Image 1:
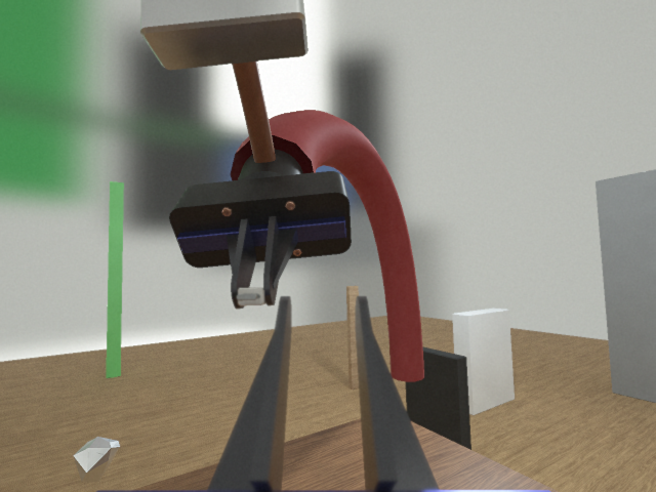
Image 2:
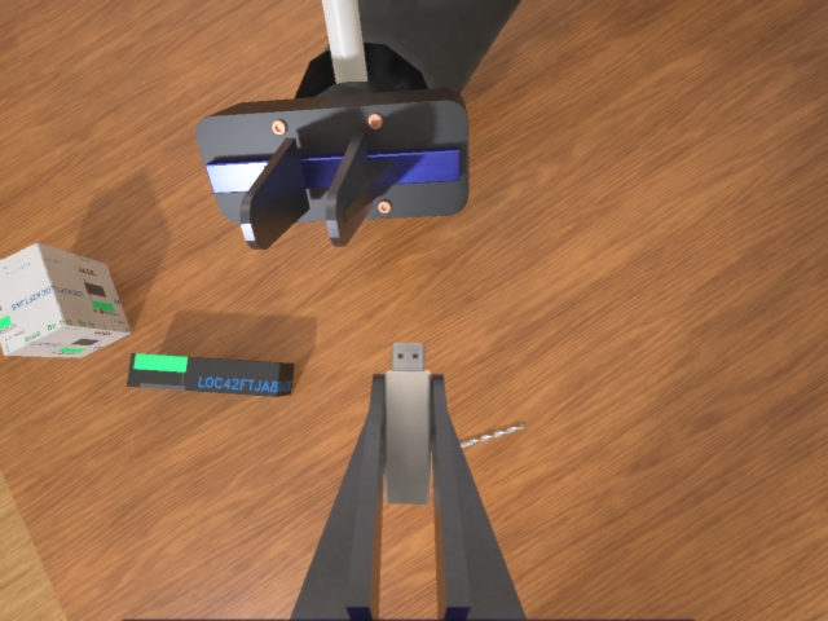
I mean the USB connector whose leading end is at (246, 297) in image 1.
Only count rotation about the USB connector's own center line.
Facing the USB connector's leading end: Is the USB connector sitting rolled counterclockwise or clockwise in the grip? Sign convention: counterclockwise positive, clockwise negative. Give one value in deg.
-4
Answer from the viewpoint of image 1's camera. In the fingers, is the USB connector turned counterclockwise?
no
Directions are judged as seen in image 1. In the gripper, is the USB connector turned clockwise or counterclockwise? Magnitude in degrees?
clockwise, 4°
